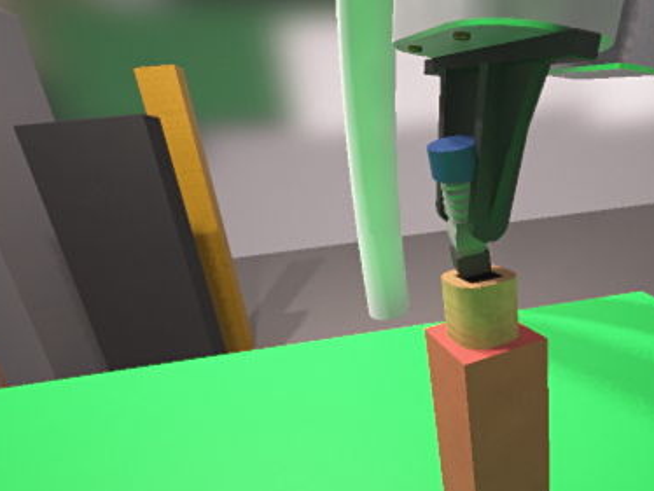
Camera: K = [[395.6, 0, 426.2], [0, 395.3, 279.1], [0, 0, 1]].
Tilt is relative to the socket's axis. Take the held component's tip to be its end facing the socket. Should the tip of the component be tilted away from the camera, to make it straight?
No
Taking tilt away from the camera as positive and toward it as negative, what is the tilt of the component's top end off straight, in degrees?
-12°
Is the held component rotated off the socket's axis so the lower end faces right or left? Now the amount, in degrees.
4° right
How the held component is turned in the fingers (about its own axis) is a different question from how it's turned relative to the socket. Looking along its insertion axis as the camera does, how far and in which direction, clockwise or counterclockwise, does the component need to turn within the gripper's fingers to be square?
It needs to turn 15° counterclockwise in the fingers.
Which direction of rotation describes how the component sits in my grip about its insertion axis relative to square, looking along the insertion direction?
Clockwise
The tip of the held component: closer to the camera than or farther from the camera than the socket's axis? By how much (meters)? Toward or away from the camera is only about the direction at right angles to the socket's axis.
Hard to tell from this view: somewhere between 0.0000 m and 0.0110 m farther. I'd look again from closer, or from another side.
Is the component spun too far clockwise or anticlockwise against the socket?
clockwise
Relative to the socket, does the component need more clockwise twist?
No.
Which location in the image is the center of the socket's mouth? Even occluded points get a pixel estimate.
[478, 275]
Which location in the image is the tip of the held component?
[471, 267]
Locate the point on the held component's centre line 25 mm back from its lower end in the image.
[462, 211]
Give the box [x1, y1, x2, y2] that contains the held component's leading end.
[453, 258, 490, 278]
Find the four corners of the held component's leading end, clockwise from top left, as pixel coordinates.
[453, 265], [481, 258], [490, 270], [460, 278]
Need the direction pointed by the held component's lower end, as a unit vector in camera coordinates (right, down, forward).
[0.19, 0.85, 0.48]
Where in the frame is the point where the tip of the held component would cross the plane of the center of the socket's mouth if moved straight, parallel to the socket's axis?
[472, 273]
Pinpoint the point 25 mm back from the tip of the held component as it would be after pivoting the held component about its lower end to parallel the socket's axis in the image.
[467, 207]
